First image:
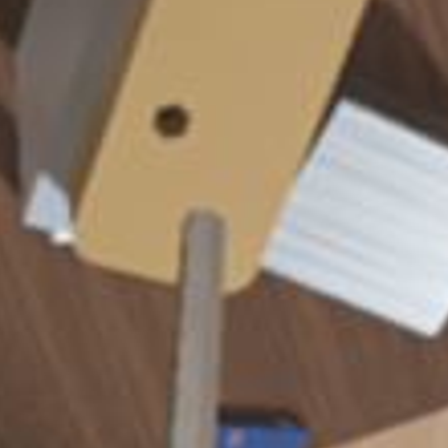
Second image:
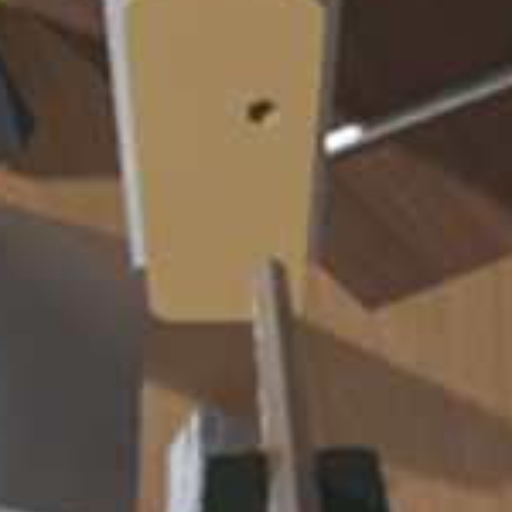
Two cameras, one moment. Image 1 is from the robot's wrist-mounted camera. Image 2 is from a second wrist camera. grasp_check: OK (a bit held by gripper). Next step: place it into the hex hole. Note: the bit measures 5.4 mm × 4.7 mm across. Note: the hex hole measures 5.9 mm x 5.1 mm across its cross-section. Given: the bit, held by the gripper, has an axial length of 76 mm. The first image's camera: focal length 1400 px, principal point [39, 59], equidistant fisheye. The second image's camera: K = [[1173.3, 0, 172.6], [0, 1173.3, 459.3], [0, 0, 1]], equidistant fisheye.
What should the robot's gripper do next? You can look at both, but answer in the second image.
Swing the bit's back end 28° to the far side, pivoting on its tip. Then push it straight in.
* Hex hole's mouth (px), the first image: [171, 121]
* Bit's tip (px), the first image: [203, 219]
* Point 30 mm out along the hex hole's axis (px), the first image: [201, 214]
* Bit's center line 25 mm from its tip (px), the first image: [192, 400]
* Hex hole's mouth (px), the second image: [263, 112]
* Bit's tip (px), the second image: [269, 273]
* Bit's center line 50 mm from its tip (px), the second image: [291, 479]
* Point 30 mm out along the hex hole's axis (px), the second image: [269, 266]
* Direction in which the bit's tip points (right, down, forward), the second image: [0.03, -0.55, 0.84]
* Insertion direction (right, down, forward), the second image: [0.02, -0.88, 0.48]
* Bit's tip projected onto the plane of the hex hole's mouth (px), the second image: [263, 112]
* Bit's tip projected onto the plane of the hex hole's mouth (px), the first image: [172, 121]
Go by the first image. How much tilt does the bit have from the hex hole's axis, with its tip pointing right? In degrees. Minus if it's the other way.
16
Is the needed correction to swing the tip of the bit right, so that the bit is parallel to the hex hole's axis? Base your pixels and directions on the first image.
No
